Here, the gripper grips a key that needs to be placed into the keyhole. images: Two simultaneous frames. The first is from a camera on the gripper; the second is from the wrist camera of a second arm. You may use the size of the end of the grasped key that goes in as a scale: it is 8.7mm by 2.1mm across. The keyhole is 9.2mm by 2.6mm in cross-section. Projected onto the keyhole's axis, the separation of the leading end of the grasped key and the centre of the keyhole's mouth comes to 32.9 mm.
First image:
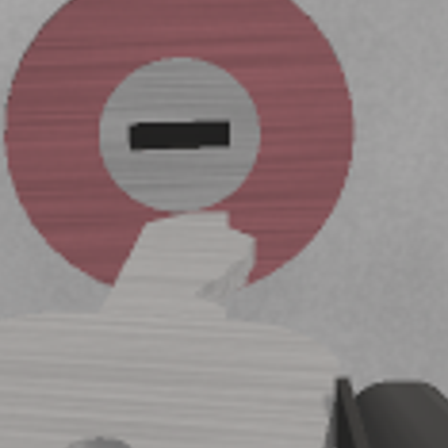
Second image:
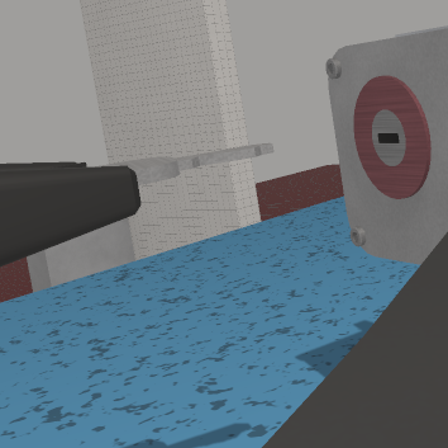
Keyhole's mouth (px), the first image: (179, 135)
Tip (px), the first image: (210, 225)
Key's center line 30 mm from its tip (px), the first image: (135, 392)
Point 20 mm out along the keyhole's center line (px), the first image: (188, 208)
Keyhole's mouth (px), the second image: (388, 138)
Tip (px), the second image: (271, 147)
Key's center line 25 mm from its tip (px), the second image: (156, 168)
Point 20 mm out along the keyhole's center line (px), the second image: (320, 151)
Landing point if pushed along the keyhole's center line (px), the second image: (389, 125)
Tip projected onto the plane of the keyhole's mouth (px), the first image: (191, 101)

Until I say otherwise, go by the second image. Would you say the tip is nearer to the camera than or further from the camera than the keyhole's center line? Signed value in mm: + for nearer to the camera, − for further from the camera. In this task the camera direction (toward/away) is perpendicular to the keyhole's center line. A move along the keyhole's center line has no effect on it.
1.4

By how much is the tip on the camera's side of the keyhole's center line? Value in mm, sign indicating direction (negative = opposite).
1.4

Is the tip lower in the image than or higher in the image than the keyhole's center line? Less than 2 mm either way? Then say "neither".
Higher

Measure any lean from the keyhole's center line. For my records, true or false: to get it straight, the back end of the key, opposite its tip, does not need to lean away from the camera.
True
